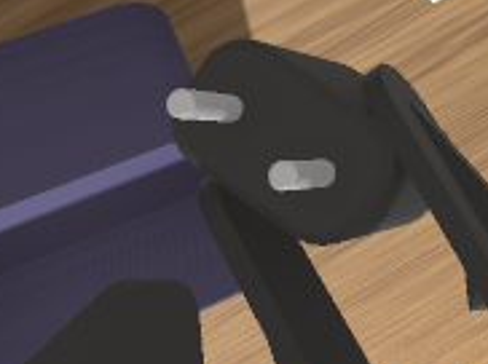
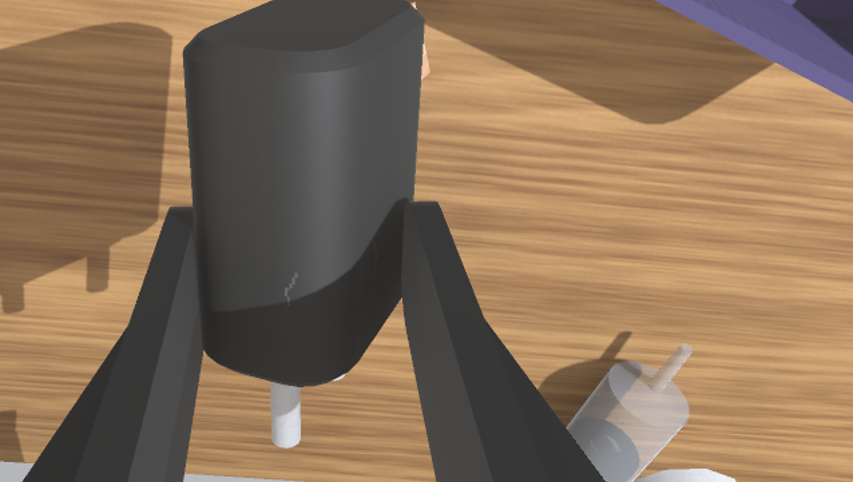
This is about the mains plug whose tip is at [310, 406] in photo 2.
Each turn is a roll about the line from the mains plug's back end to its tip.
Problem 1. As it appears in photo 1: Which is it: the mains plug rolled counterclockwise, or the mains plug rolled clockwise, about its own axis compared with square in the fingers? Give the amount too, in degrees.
Counterclockwise, 24°

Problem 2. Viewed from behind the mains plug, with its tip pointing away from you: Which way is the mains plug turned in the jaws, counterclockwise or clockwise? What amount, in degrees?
Clockwise, 24°

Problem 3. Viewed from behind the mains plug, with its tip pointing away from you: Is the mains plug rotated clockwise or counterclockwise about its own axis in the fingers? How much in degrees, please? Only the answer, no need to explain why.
Clockwise, 24°

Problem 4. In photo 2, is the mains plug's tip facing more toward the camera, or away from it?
Away
